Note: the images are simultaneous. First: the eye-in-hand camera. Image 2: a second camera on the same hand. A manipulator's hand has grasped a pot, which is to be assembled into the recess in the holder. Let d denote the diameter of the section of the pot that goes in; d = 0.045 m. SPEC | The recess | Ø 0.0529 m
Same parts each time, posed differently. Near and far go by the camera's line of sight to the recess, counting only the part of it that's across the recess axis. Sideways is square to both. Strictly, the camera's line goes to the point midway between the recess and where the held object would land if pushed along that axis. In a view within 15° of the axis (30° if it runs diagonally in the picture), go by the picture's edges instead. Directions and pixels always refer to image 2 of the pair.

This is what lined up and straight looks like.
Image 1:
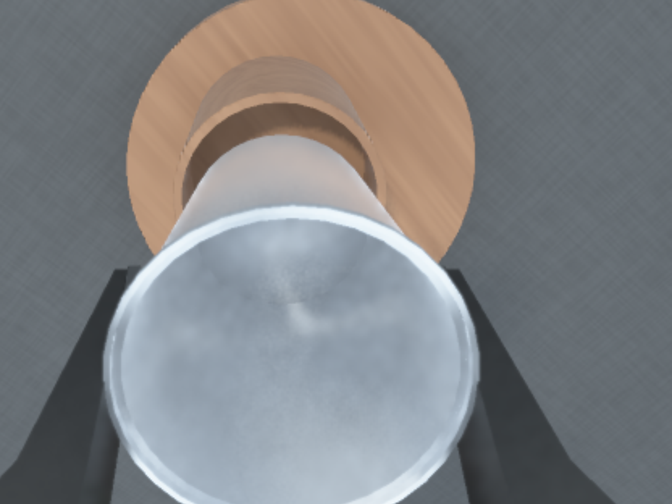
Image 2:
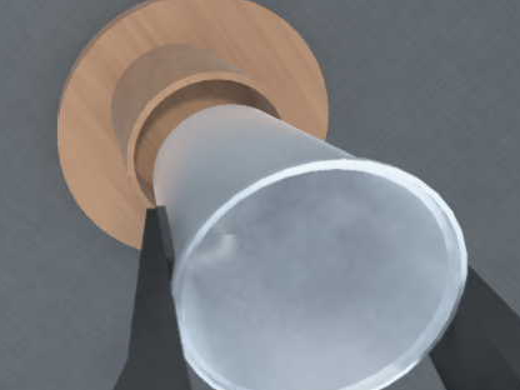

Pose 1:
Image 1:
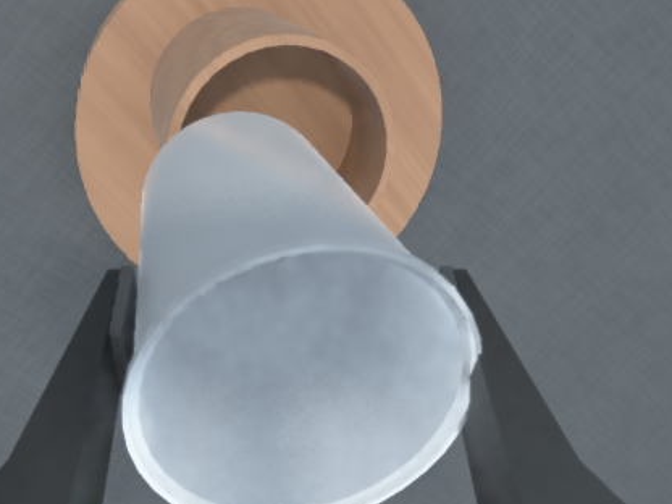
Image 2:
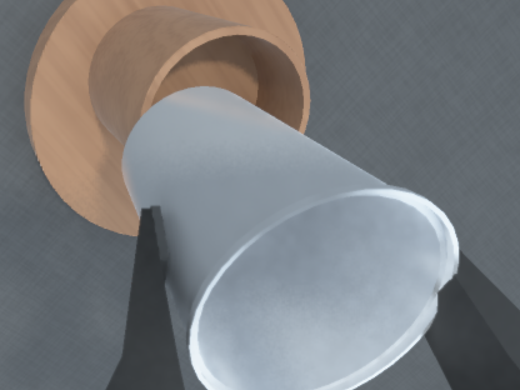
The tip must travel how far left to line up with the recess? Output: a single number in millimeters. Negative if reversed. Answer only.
-13.1
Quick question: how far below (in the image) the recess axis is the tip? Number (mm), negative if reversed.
9.2
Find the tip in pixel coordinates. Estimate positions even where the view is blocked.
(191, 155)
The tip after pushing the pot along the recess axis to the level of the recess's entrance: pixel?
(185, 150)
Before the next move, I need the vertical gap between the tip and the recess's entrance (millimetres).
4.4

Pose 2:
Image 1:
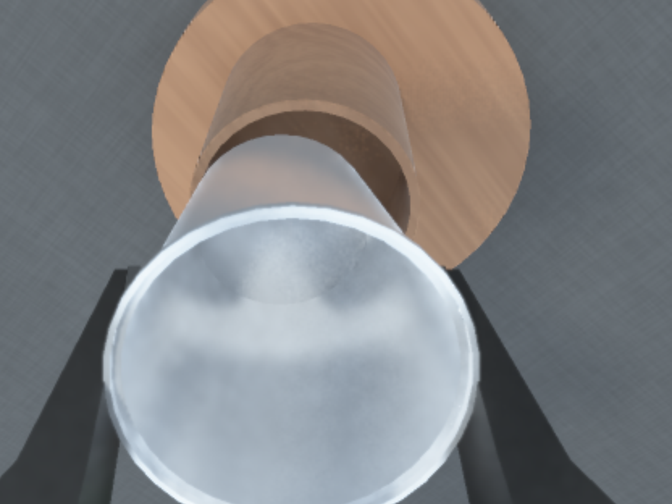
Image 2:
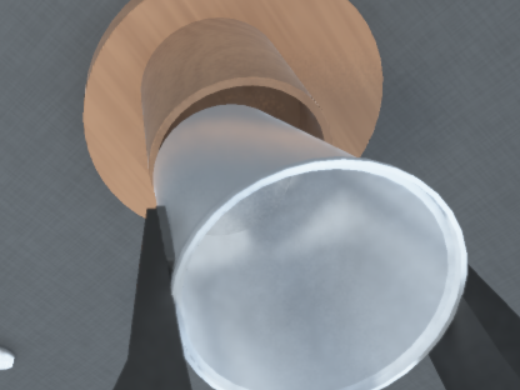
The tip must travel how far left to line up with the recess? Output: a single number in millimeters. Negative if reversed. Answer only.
-5.6
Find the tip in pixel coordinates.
(223, 173)
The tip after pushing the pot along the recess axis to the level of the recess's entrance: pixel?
(221, 167)
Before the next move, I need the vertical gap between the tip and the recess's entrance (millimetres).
4.1

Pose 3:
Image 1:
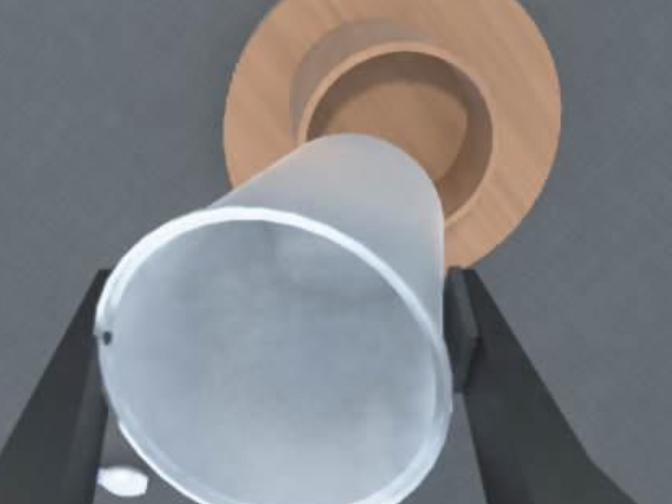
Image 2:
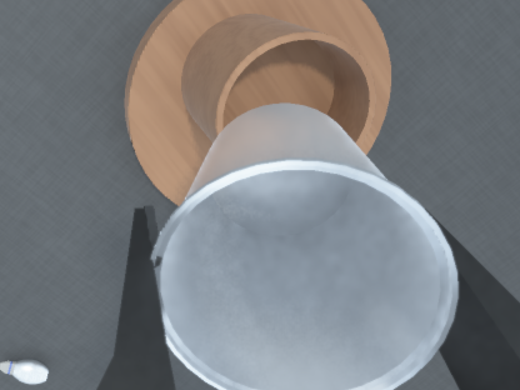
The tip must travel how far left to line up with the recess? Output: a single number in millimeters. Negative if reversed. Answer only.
-17.0
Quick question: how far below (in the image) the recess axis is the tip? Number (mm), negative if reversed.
9.9
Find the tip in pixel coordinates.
(278, 173)
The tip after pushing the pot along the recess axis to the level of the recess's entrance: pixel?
(245, 140)
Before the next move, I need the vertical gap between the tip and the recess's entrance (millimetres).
35.9

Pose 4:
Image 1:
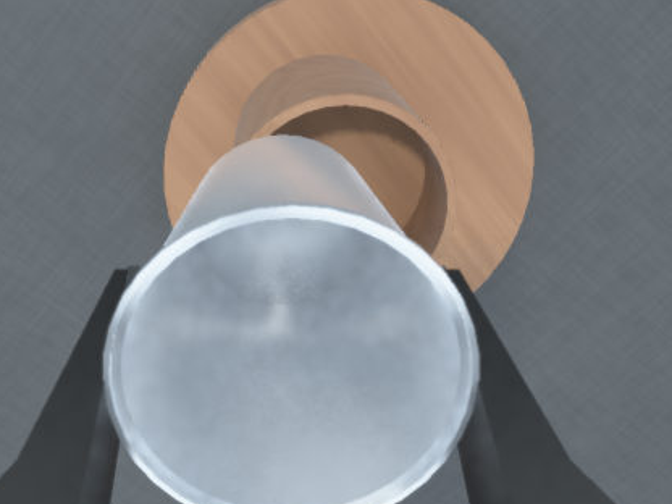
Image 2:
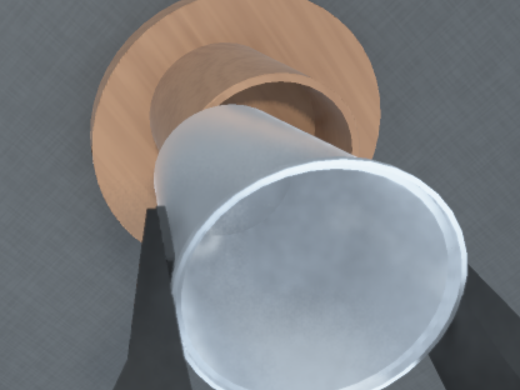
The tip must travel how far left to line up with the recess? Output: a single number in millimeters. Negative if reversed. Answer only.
-14.9
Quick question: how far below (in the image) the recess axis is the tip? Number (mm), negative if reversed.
2.5
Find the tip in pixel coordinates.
(224, 173)
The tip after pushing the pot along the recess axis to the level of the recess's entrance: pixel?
(221, 170)
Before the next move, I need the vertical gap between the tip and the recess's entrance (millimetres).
2.9

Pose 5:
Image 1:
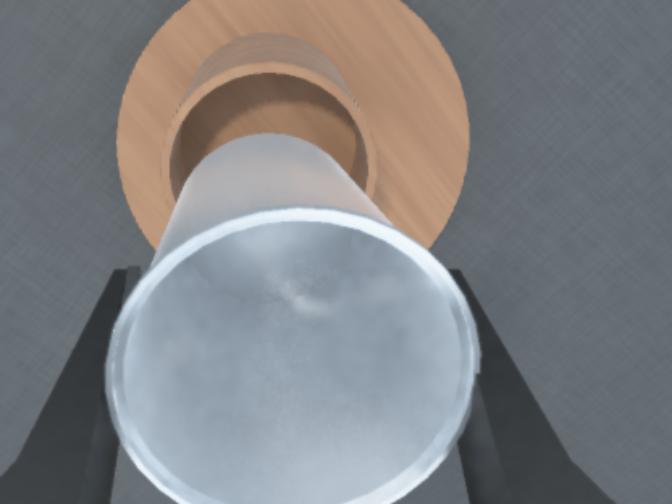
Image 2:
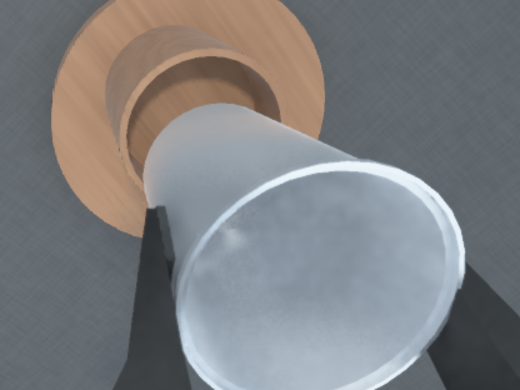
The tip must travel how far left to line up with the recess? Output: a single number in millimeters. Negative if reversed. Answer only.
-0.4
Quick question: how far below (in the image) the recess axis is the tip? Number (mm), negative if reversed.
7.1
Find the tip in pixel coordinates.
(213, 172)
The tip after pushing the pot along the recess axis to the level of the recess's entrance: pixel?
(200, 154)
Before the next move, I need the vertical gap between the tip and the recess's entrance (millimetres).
18.9
